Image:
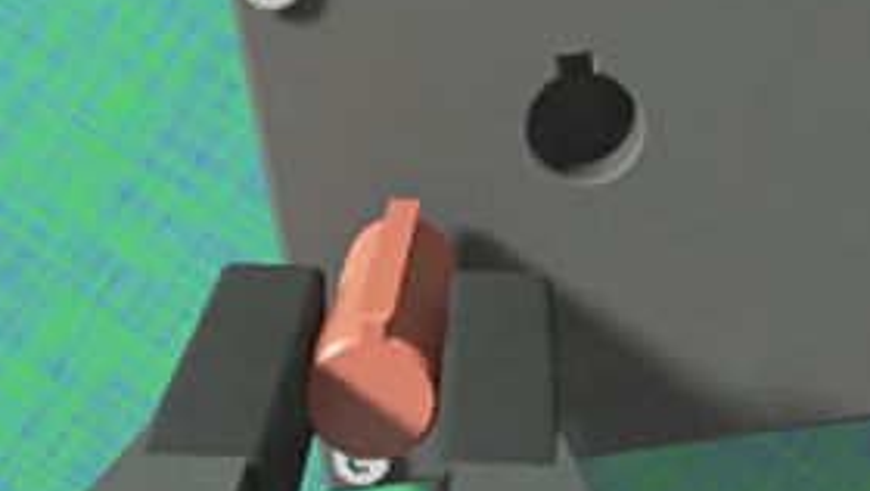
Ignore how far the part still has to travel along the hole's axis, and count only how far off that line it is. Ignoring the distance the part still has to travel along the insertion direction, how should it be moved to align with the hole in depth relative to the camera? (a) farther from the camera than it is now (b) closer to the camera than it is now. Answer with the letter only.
b

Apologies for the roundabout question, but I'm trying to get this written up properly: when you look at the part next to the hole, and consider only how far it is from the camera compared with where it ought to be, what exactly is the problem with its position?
It's too far from the camera

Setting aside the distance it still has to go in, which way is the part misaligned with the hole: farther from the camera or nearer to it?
Farther

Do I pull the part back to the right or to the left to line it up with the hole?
right

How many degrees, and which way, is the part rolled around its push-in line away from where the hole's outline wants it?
11° clockwise.
